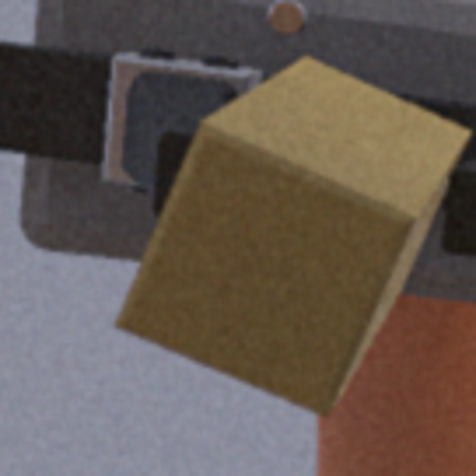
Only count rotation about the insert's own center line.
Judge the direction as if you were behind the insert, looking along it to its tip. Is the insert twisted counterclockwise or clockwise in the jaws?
Counterclockwise
